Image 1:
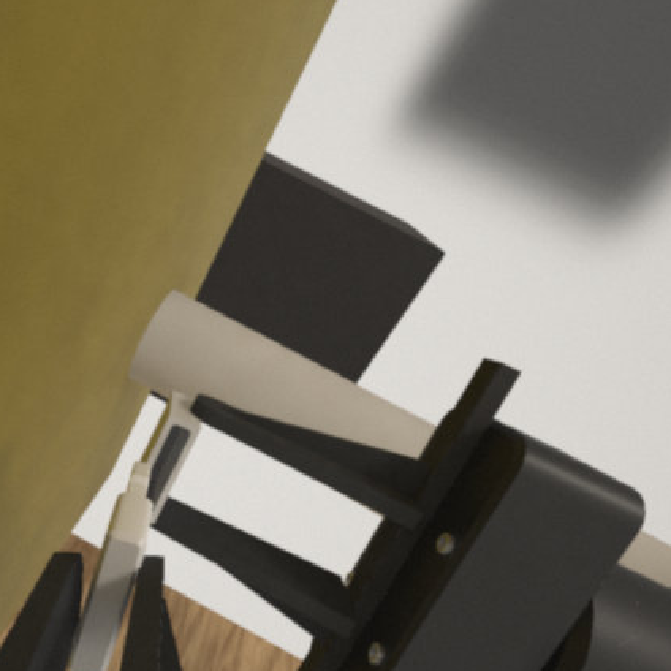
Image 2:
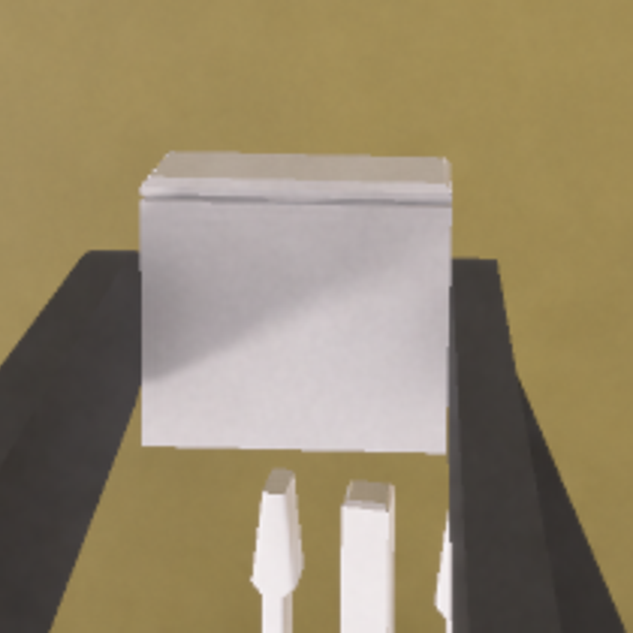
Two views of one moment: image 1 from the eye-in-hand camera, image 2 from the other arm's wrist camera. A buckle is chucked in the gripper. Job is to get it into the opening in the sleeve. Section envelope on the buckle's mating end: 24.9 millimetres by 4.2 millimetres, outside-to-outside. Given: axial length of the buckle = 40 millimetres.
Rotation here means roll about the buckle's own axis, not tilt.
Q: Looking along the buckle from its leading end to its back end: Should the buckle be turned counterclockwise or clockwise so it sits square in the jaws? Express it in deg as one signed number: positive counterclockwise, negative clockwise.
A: -14.6

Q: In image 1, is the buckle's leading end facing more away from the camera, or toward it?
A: Away
